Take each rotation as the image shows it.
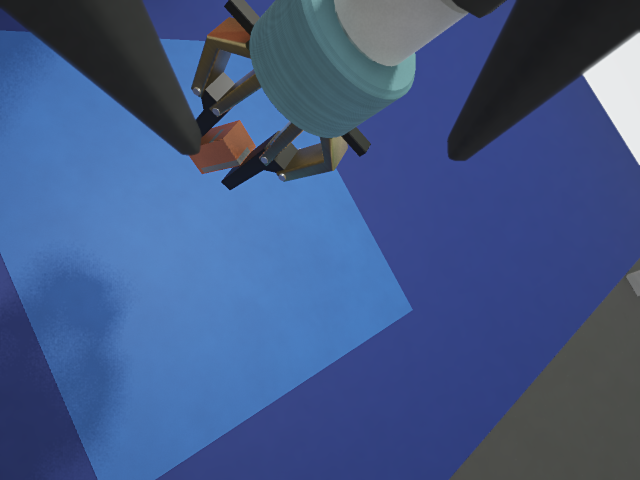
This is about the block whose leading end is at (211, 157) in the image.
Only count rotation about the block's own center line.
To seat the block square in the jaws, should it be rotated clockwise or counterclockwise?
counterclockwise
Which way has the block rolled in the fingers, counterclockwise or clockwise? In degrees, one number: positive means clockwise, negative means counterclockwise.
19
